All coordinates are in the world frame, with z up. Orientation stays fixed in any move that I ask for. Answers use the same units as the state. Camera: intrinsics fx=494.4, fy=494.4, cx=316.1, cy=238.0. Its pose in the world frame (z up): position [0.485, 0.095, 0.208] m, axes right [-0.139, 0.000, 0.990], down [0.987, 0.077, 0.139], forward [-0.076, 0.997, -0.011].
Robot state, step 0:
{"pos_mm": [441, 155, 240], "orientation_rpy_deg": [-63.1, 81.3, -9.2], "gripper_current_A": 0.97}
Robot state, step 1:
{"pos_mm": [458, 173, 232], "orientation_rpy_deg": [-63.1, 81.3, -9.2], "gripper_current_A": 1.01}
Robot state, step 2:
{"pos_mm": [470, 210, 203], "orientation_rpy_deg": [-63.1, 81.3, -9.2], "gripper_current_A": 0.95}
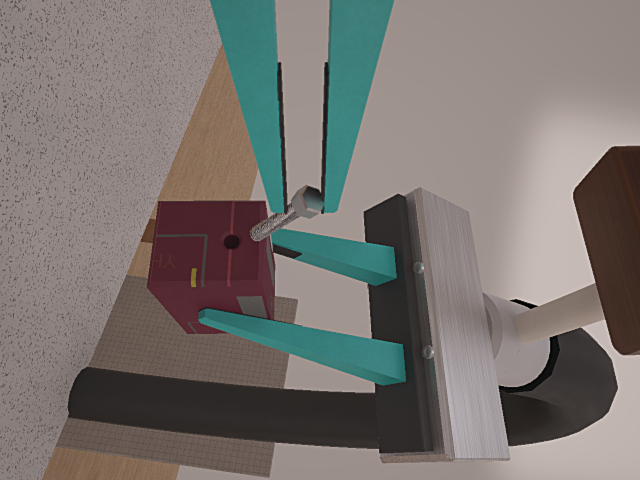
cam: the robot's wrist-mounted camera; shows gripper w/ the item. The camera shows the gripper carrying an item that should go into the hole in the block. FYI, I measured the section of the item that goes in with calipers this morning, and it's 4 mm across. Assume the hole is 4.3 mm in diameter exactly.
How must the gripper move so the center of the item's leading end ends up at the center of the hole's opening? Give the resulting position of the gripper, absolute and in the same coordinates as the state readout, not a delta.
[472, 212, 196]
